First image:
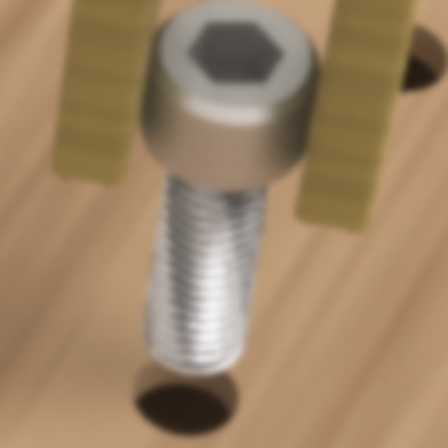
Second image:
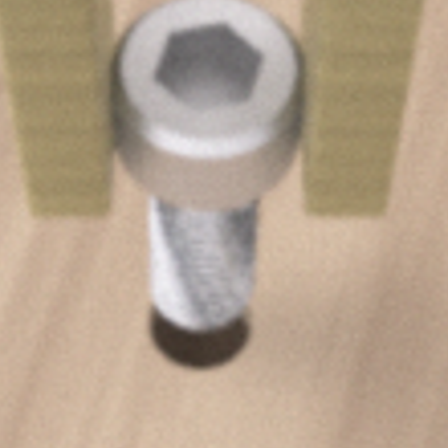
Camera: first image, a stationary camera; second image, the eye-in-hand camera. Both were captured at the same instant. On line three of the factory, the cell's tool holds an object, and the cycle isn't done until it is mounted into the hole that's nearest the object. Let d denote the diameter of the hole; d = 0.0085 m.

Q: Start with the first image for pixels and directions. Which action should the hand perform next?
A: It's lined up and straight, so guide it straight in.
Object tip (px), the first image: [193, 338]
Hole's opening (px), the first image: [185, 394]
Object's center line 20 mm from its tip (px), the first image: [219, 164]
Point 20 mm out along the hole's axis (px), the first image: [212, 226]
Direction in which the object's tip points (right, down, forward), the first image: [-0.03, 0.66, 0.75]
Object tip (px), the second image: [202, 285]
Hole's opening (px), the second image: [200, 322]
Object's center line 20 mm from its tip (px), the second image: [206, 158]
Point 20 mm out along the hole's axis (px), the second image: [201, 205]
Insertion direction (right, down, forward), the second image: [-0.01, 0.23, 0.97]
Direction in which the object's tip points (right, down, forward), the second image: [-0.02, 0.23, 0.97]
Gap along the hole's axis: 6.8 mm
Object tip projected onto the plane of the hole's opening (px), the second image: [201, 322]
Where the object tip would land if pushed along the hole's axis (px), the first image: [183, 394]
